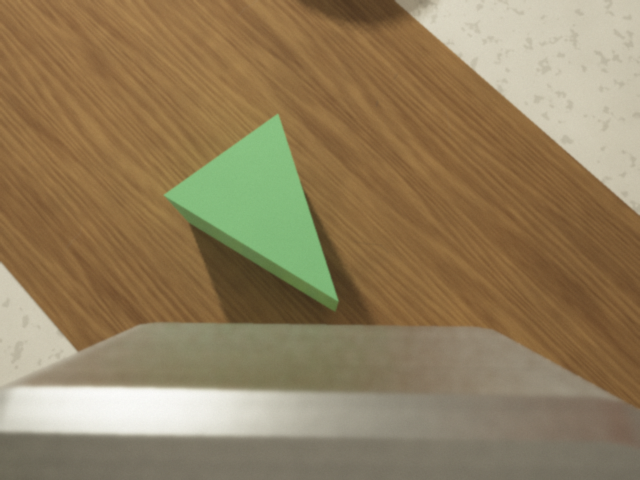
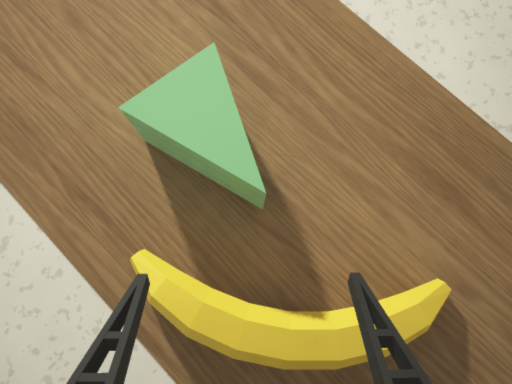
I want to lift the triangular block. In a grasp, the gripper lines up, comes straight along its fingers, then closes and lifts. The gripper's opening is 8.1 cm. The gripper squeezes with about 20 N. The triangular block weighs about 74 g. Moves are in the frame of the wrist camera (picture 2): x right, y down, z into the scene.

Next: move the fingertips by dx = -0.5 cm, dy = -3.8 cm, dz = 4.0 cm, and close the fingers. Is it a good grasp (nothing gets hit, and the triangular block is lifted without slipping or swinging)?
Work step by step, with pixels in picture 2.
Open fingertips: (163, 186) and (318, 186)
Their height above the table: 1.2 cm
Way in: clear.
The fingers overlap it by 1.4 cm from their tips.
Width at the pads: 1.9 cm
Once gripped, the pads press on it about 20° from head-on.
Weight: about 74 g
Center of mass: (204, 129)
The pads can hold that.
Answer: Yes.
